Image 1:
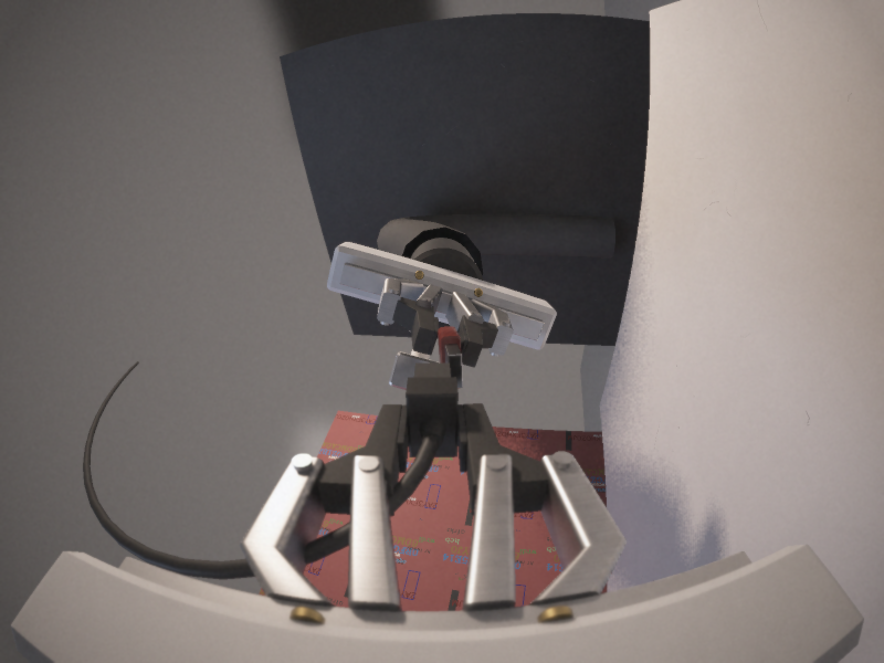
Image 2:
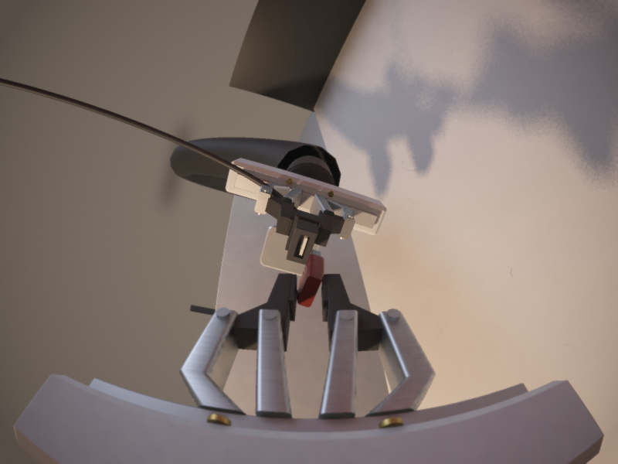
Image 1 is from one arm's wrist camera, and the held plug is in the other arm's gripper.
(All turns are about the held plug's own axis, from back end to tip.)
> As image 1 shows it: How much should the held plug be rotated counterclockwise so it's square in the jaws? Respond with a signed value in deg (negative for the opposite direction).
-20
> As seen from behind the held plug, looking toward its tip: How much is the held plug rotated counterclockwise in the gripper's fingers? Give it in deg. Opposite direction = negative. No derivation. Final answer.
-20
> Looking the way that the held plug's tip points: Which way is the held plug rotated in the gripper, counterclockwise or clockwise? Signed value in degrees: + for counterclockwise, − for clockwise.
-20
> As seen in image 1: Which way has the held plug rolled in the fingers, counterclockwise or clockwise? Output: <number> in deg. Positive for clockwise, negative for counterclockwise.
-20
